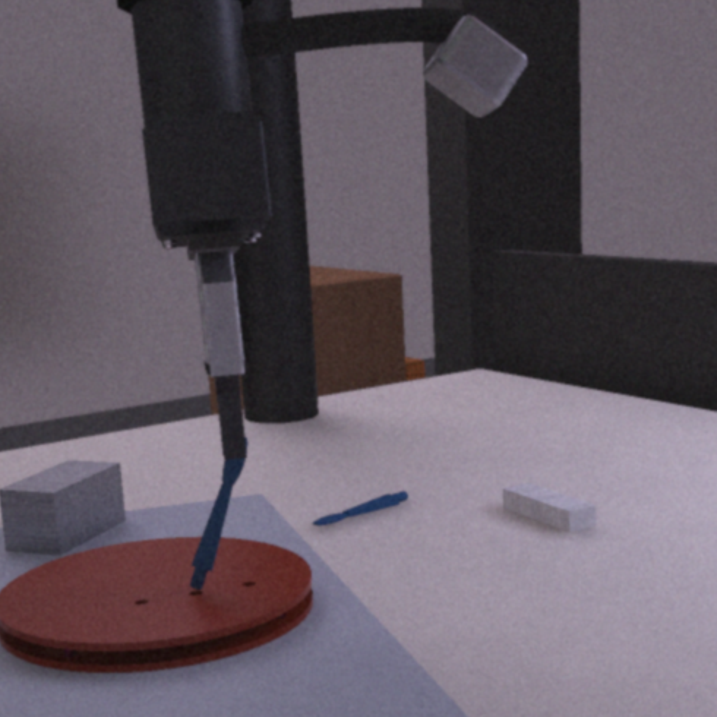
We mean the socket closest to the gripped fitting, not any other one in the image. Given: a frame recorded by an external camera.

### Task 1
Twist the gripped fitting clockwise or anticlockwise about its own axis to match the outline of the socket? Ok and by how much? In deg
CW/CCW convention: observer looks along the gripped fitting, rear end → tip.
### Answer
Can't tell exactly from this view: somewhere between 13 deg clockwise and 37 deg anticlockwise. I'd look again from closer, or from another side.
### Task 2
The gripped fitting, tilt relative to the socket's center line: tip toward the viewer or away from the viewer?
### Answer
toward
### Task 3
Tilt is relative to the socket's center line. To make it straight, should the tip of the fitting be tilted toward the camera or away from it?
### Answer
The tip should be tilted 3° away from the camera.
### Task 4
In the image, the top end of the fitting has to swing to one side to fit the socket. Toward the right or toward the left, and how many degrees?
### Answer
Toward the left, 21°
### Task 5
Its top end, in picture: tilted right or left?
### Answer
right
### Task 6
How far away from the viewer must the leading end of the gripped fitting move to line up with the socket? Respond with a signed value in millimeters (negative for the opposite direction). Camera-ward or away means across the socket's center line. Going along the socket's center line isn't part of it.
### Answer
-0.3
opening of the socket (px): (196, 593)
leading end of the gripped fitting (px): (195, 587)
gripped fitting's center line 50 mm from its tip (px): (229, 478)
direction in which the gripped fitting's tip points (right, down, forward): [-0.31, 0.95, 0.11]
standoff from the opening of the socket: 2.3 mm
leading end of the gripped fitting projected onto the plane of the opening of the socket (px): (196, 592)
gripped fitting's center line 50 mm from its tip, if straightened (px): (186, 475)
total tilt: 22 deg
